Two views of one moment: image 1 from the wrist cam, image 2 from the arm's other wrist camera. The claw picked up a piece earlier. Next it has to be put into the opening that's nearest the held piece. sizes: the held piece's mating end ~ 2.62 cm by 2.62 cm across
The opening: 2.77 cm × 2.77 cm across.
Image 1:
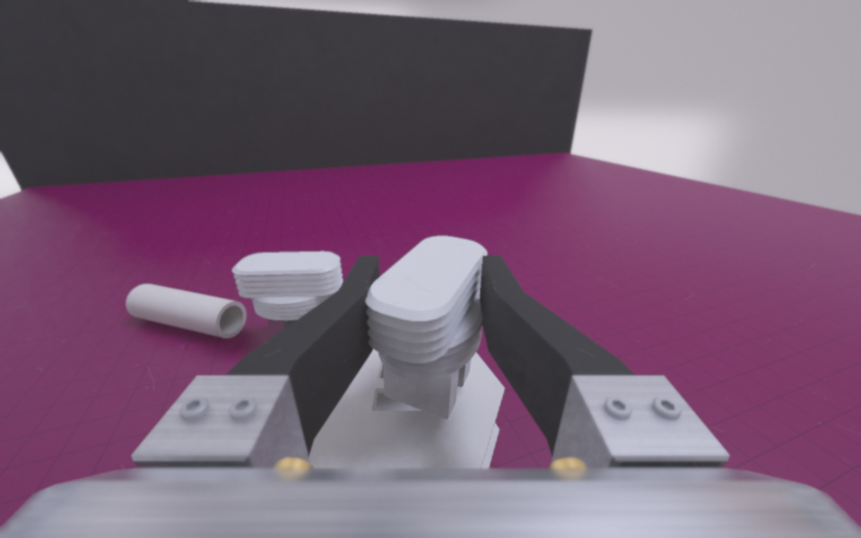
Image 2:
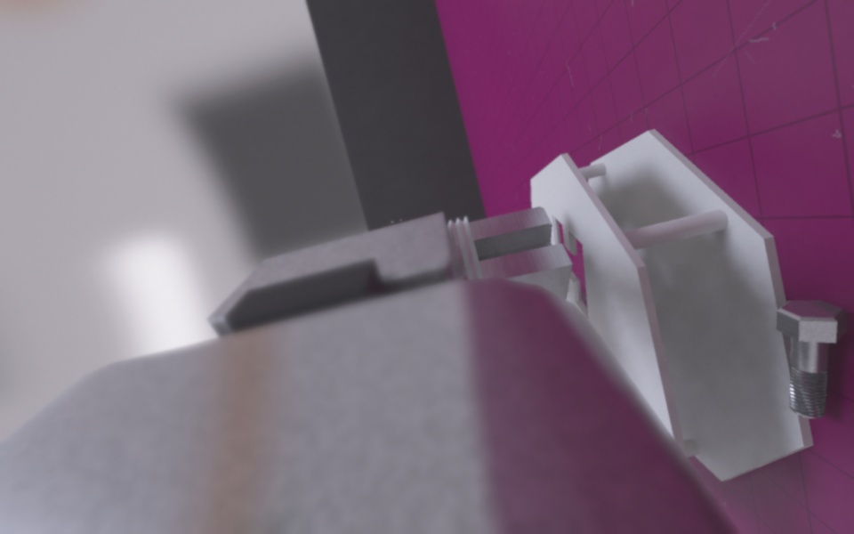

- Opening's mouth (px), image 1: (410, 383)
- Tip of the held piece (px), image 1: (428, 385)
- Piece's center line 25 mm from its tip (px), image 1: (430, 335)
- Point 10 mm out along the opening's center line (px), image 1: (409, 365)
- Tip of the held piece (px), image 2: (554, 259)
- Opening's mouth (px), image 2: (569, 264)
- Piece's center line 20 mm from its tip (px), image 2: (495, 272)
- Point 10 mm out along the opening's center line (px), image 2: (541, 270)
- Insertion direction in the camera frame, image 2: [0.96, -0.24, -0.12]
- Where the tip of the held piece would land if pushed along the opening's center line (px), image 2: (576, 254)
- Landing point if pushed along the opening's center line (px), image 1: (428, 398)
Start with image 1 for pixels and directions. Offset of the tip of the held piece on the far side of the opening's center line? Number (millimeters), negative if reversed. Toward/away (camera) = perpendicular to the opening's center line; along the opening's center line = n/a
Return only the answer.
-8.7
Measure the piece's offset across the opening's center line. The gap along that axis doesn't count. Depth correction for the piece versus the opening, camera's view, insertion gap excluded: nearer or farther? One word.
farther
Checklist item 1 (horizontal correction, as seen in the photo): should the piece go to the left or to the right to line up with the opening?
Left
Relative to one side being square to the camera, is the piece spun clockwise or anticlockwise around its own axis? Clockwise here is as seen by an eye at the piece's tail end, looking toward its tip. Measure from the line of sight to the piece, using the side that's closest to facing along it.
Clockwise
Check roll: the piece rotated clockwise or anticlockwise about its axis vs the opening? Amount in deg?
23 degrees clockwise
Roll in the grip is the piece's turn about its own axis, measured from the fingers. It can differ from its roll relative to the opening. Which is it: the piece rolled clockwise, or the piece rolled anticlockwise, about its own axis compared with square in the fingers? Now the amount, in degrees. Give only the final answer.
23 degrees clockwise
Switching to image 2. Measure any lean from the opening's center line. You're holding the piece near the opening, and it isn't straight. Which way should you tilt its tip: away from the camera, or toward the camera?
toward
